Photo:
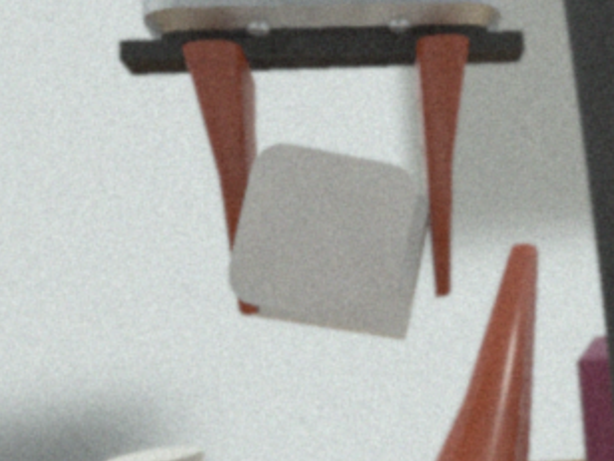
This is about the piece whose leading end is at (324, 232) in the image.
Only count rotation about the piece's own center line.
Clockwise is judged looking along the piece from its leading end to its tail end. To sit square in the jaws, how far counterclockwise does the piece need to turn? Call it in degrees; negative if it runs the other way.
15

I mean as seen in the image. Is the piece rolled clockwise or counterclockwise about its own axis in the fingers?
clockwise

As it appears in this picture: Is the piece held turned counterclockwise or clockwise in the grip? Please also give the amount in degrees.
clockwise, 15°

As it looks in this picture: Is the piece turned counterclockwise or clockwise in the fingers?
clockwise
